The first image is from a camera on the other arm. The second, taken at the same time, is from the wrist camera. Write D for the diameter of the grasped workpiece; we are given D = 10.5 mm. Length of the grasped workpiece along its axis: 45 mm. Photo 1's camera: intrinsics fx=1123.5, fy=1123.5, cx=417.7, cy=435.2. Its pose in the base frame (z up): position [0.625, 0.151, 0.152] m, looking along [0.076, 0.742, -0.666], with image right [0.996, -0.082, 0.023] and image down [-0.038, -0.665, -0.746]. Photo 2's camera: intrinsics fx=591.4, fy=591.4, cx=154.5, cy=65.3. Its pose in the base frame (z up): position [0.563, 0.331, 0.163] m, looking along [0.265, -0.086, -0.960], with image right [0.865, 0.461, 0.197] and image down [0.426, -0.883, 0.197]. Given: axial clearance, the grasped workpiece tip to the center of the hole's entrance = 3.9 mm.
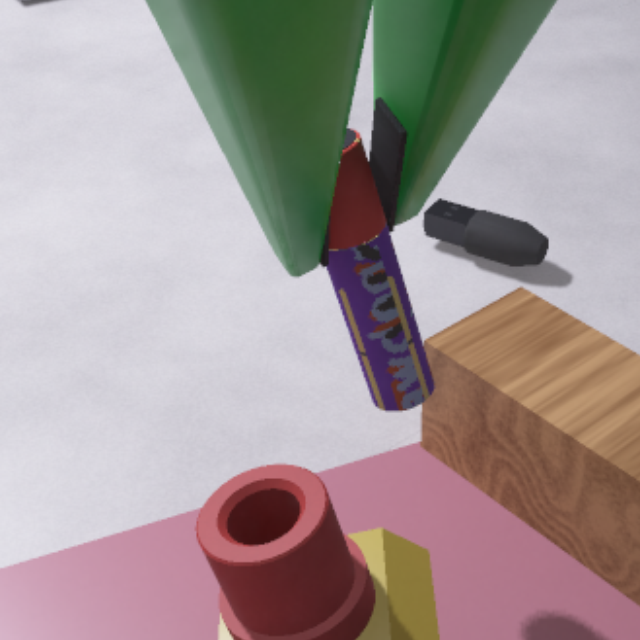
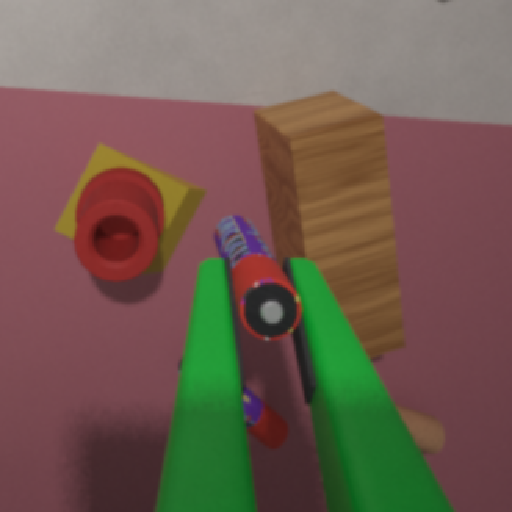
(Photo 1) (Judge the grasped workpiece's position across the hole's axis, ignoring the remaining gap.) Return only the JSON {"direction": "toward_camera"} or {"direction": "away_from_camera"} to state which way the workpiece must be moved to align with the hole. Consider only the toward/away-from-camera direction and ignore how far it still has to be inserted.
{"direction": "toward_camera"}
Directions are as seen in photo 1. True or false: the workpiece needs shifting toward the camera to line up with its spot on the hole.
True
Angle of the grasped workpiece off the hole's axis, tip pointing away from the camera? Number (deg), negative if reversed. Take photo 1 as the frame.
-5
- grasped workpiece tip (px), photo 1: (404, 393)
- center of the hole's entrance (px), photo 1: (261, 511)
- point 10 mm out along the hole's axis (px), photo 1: (241, 466)
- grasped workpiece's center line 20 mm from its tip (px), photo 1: (370, 289)
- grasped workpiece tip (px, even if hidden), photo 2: (235, 236)
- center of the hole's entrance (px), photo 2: (115, 241)
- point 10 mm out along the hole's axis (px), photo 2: (113, 258)
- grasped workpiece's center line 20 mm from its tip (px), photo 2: (248, 263)
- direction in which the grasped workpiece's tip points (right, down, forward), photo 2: [0.00, 0.00, 1.00]
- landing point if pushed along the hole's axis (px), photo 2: (233, 230)
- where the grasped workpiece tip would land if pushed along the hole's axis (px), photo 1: (409, 410)
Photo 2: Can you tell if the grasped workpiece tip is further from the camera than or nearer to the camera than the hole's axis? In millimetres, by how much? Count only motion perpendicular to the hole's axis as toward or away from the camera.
0.4 mm nearer
